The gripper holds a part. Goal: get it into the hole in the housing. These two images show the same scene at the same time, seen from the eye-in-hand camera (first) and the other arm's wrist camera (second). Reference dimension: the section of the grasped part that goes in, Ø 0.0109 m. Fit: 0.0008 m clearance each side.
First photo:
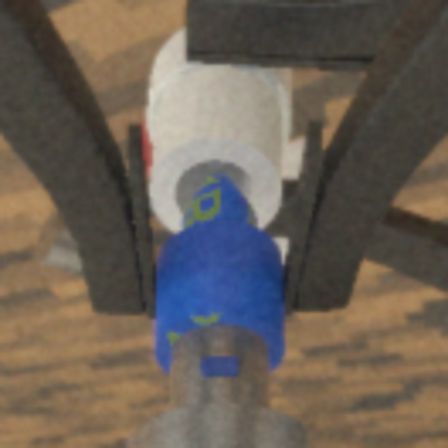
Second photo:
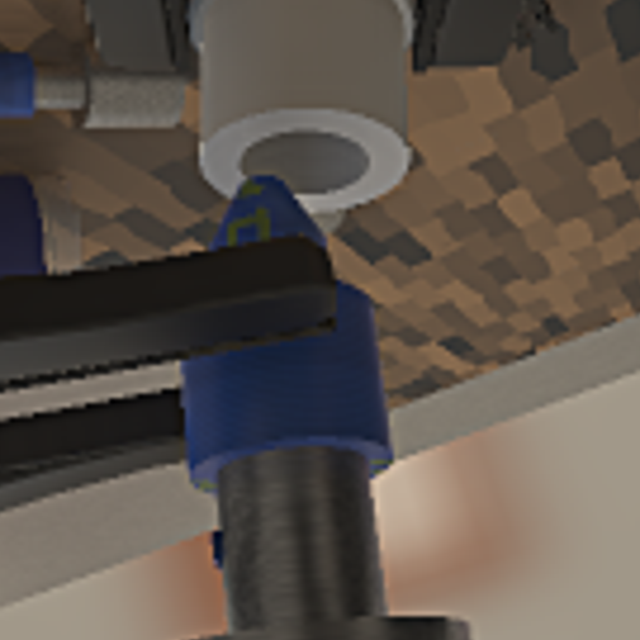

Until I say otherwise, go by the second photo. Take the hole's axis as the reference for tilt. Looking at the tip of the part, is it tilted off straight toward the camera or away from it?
Away
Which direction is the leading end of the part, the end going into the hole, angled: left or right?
left
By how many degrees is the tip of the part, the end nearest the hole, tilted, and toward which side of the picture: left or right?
6° to the left
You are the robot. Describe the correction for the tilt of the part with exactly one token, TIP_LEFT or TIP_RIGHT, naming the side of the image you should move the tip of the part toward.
TIP_RIGHT
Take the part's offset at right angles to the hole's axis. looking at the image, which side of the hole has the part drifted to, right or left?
left
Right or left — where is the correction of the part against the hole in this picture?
Right
